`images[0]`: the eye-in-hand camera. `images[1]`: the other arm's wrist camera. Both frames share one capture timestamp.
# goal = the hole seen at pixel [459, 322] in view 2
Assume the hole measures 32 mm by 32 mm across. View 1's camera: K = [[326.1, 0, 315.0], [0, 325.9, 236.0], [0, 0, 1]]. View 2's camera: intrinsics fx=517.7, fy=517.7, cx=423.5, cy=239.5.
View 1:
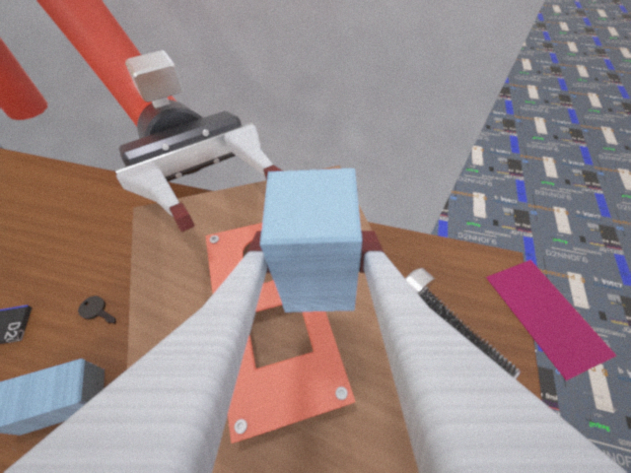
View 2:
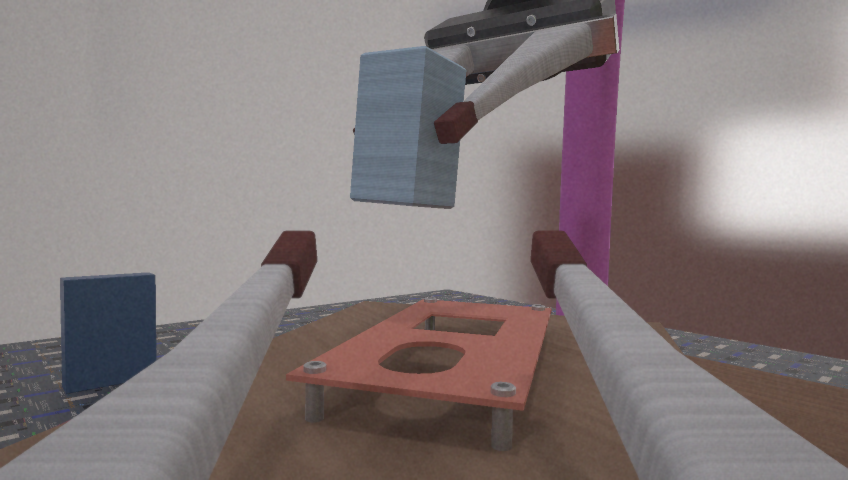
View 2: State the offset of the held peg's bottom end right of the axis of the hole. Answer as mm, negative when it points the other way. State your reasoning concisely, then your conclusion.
Tip at (403, 205), hole at (459, 322)
Gap along the axis ≈ 45.7 mm
Pushed straight in, it lands at (401, 318)
Its miss has a component of 58.6 px left
Scale that way ≈ 2.5 px/mm
Offset = 58.6 / 2.5 = 23.4 mm
Final answer: -23.4
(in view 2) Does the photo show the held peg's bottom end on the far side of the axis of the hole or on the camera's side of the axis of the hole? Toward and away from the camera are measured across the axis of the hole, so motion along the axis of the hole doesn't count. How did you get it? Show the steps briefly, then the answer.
View 2: tip at (403, 205), hole at (459, 322)
View 1: tip at (319, 281), hole at (278, 331)
Let g be the gap along the axis, d the offset away from view 2's camera, and s the offset to the right in view 2
s ≈ -23.4 mm
In view 2 it looks 45.6 mm out along the axis: 0.98 g + 0.21 d + 0.01 s = 45.6
In view 1 it looks 15.9 mm out along the axis: 0.35 g - 0.91 d - 0.22 s = 15.9
Solving: g = 45.5 mm, d = 5.7 mm
Final answer: far side
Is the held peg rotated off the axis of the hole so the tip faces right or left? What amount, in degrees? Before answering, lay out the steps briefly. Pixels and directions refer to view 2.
Tip at (403, 205)
50 mm back along its center line: (413, 78)
If it were straight, that would be at (405, 78)
The difference has a component of 8.1 px right
At about 2.54 px/mm, that's 8.1 / 2.54 = 3.2 mm
Its tail end leans asin(3.2 / 50) = 4° that way, so its tip points left
Final answer: left, 4°
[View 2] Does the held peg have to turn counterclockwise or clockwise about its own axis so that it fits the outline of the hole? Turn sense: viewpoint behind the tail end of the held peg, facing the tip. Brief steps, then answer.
Across its tip, its midline runs from (375, 202) to (432, 207)
Matched to the hole, that would run from (371, 202) to (436, 208)
So it's rolled about 16° clockwise
Final answer: counterclockwise
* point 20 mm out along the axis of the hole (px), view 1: (274, 318)
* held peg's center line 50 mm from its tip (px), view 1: (312, 215)
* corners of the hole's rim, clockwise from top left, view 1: (245, 313), (298, 299), (313, 351), (255, 368)
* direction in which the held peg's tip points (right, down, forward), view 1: [0.06, 0.56, 0.83]
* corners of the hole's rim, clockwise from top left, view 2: (408, 327), (431, 312), (505, 317), (493, 335)
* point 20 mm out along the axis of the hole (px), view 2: (460, 272)
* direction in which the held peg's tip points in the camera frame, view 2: [-0.08, 0.99, 0.07]
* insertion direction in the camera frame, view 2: [-0.02, 1.00, 0.06]
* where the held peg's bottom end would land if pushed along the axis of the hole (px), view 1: (318, 318)
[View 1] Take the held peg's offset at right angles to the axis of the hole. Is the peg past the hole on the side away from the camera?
Yes
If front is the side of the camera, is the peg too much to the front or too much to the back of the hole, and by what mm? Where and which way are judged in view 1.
Too much to the back, 4.5 mm.
